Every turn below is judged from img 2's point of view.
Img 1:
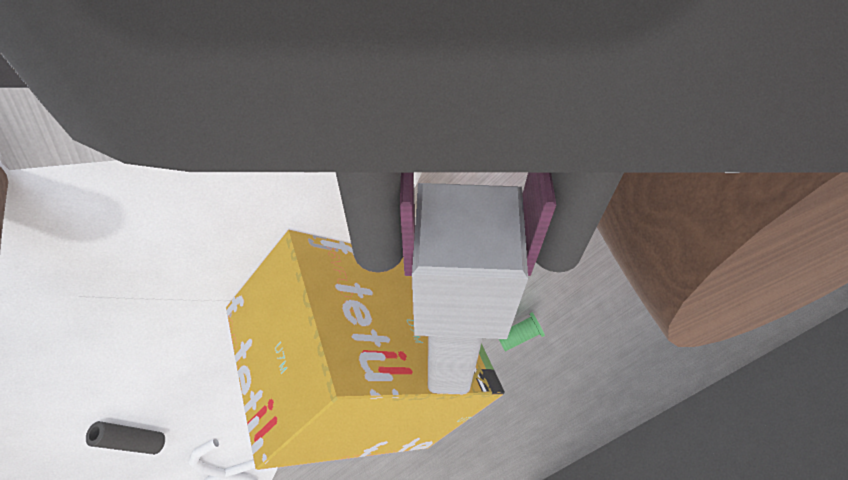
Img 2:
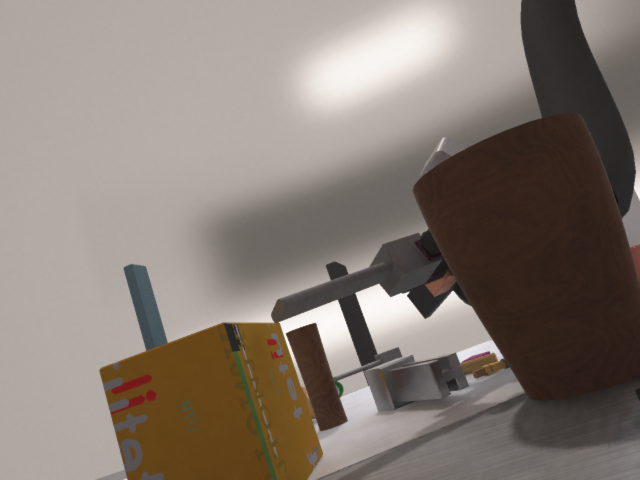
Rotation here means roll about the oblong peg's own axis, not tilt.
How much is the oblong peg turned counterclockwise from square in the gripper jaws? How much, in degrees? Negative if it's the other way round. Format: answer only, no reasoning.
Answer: 2.5
